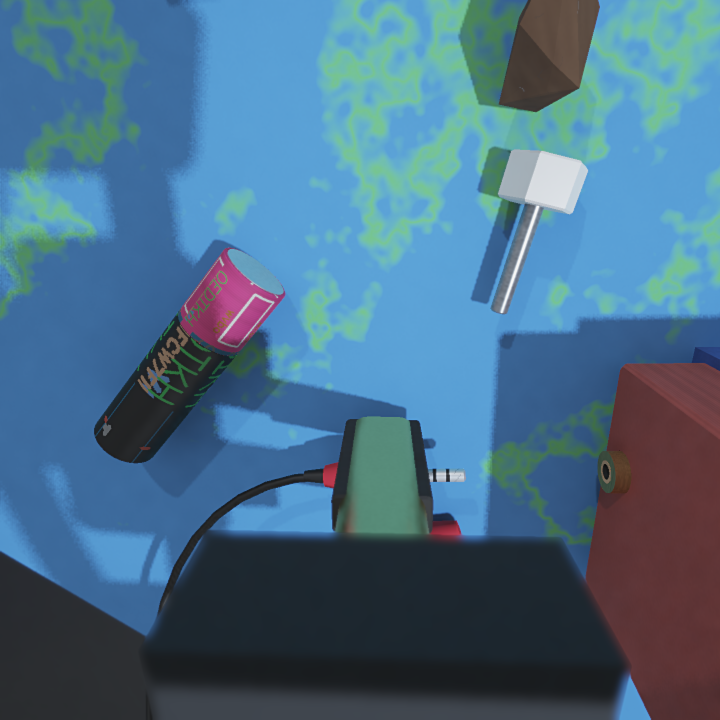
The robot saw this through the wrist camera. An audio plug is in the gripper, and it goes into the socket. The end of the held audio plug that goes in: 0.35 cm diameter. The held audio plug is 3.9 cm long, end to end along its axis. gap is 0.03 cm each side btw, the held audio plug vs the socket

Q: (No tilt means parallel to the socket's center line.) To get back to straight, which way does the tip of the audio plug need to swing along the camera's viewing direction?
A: Away from the camera
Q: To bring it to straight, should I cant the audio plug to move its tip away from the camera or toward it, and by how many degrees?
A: Tip away from the camera, 4.6°
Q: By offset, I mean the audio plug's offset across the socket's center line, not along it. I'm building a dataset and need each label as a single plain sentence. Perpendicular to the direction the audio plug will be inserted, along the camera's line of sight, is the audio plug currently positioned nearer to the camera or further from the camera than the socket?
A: It is positioned nearer to the camera.
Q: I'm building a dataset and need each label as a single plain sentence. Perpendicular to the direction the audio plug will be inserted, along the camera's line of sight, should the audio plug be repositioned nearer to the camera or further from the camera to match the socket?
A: It should be repositioned further from the camera.
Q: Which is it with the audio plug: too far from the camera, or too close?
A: Too close to the camera, 2 mm.
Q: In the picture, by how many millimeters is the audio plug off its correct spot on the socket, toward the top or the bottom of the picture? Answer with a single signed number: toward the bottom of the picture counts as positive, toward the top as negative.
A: +1 mm
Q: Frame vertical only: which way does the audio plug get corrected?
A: Toward the top
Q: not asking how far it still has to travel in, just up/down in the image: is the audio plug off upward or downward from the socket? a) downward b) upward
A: a
